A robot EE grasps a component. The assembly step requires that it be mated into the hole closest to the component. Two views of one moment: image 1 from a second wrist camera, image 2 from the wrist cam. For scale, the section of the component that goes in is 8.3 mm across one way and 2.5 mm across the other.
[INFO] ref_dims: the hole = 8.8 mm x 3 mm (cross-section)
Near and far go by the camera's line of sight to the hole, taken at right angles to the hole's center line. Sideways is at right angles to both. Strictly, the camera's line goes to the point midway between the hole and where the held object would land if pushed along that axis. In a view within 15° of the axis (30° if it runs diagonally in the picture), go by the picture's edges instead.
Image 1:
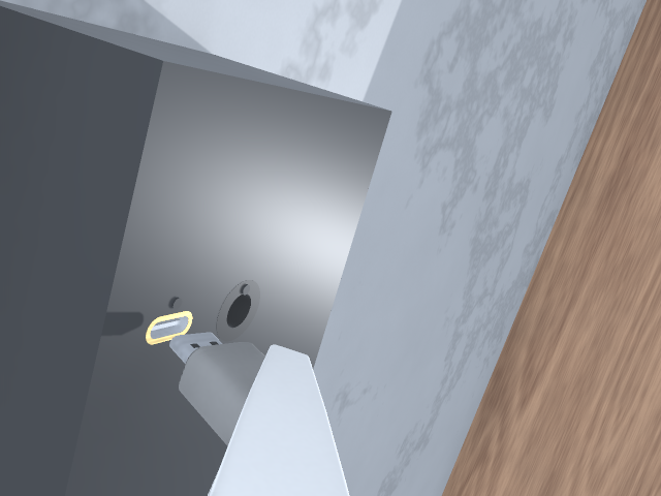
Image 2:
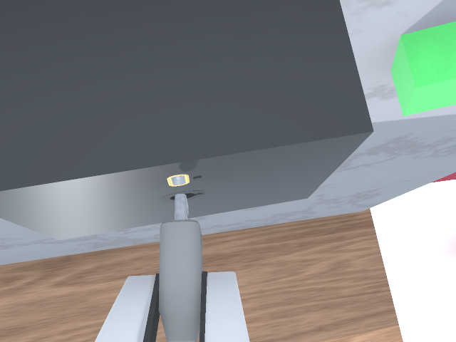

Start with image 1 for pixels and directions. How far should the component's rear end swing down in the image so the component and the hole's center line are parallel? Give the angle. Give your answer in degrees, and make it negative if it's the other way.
-13

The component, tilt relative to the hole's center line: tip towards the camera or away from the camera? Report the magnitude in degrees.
away, 8°
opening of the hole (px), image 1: (169, 327)
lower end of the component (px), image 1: (190, 339)
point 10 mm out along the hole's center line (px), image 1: (216, 353)
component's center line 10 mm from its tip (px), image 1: (226, 376)
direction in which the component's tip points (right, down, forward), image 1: [-0.64, -0.48, 0.59]
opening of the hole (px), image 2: (178, 180)
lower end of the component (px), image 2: (181, 200)
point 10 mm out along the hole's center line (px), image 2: (185, 223)
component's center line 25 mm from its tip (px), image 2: (182, 314)
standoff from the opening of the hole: 4.7 mm
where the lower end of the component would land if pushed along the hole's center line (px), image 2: (178, 180)
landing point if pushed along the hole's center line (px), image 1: (169, 327)
